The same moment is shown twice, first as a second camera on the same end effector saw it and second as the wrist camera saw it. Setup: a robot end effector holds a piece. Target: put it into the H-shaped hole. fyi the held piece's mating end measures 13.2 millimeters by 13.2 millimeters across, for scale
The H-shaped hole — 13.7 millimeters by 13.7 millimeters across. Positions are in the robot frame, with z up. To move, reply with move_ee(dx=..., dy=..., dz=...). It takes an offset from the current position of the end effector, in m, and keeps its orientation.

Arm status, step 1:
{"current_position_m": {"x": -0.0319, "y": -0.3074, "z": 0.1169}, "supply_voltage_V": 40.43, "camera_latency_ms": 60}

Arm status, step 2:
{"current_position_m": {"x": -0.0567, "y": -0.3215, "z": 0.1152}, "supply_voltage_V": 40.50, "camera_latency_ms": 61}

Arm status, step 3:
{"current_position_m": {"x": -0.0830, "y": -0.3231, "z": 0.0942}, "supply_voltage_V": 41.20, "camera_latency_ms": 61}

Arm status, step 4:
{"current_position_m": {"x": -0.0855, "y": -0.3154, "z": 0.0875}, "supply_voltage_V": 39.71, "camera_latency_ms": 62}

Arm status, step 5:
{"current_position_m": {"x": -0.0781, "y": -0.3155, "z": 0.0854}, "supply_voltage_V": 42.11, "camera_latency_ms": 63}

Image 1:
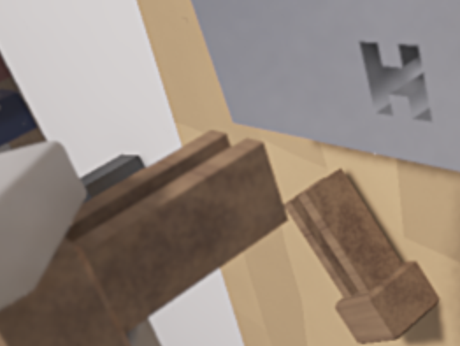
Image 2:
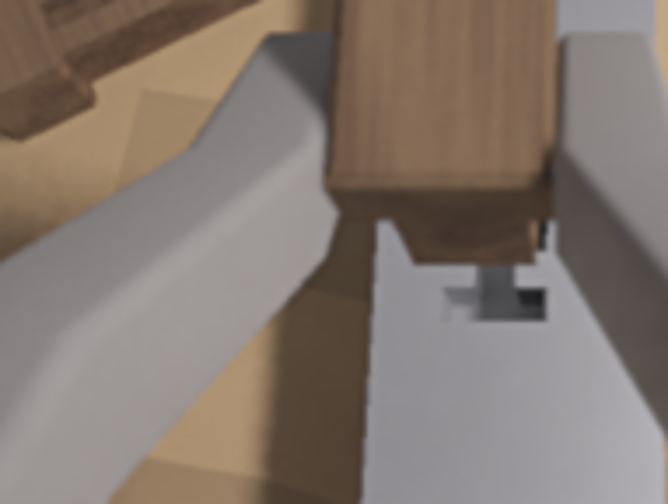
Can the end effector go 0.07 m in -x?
move_ee(dx=-0.0700, dy=0.0000, dz=0.0000)

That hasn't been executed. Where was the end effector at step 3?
{"x": -0.0830, "y": -0.3231, "z": 0.0942}

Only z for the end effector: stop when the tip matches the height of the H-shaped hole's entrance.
move_ee(dx=0.0000, dy=0.0000, dz=-0.0337)

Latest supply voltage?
42.11 V
